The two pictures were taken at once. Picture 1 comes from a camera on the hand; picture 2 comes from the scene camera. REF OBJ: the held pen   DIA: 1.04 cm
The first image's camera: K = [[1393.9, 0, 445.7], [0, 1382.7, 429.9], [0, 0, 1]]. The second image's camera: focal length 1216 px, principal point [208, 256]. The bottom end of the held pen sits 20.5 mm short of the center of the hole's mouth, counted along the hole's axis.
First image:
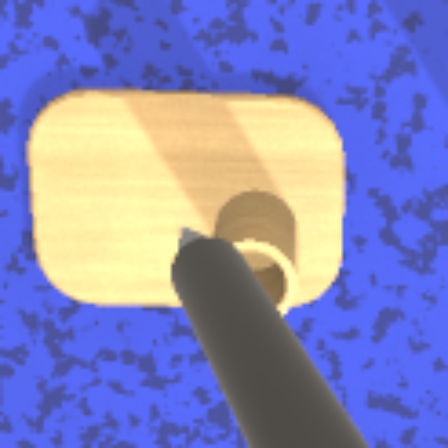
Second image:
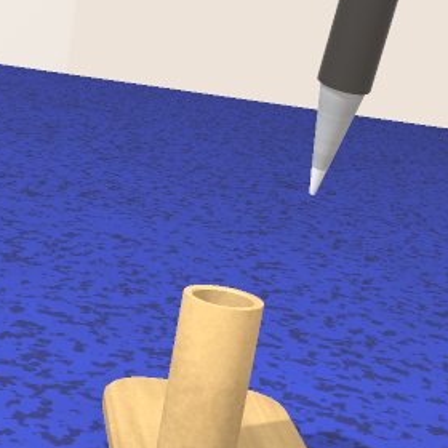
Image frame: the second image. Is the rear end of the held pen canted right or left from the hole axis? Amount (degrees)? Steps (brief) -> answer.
Leading end at [311, 193]
30 mm back along its center line: [354, 48]
If it were straight, that would be at [341, 41]
The difference has a component of 12.7 px right
At about 5.33 px/mm, that's 12.7 / 5.33 = 2.4 mm
Its rear end leans asin(2.4 / 30) = 5° that way, so its leading end points left
Final answer: Right, 5°
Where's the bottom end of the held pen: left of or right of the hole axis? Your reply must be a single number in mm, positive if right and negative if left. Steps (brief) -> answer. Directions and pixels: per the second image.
Leading end at [311, 193], hole at [223, 297]
Gap along the axis ≈ 20.5 mm
Pushed straight in, it lands at [292, 293]
Its miss has a component of 66.7 px right
Scale that way ≈ 5.13 px/mm
Offset = 66.7 / 5.13 = 13.0 mm
Final answer: 13.0
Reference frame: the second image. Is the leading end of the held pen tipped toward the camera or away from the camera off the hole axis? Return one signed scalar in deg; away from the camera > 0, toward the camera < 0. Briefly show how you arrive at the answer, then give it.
If it were straight, the held pen would be seen about 80° from end-on
It's seen about 69° from end-on
Its rear end leans 80 - 69 = 11° toward the camera, so its leading end points away from the camera
Final answer: 11
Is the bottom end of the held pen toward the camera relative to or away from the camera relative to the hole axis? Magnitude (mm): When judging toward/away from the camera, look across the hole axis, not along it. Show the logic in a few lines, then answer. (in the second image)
The second image: leading end at [311, 193], hole at [223, 297]
The first image: leading end at [184, 229], hole at [251, 284]
Let g be the gap along the axis, d the offset away from the second image's camera, and s the offset to the right in the second image
s ≈ 13.0 mm
In the second image it looks 23.0 mm out along the axis: 0.97 g + 0.26 d - 0.01 s = 23.0
In the first image it looks -10.8 mm across the axis (right is positive): -0.99 d + 0.14 s = -10.8
Solving: g = 20.4 mm, d = 12.7 mm
Final answer: Away, 12.7 mm
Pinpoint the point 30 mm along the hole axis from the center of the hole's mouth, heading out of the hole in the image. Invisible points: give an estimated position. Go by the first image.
[245, 348]
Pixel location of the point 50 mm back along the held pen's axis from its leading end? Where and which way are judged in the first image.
[244, 337]
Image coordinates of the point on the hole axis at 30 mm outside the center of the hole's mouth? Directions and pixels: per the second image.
[251, 142]
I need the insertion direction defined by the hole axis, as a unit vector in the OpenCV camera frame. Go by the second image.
[-0.17, 0.96, 0.23]
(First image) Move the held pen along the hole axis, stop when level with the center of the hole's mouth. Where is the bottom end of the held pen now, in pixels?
[193, 193]
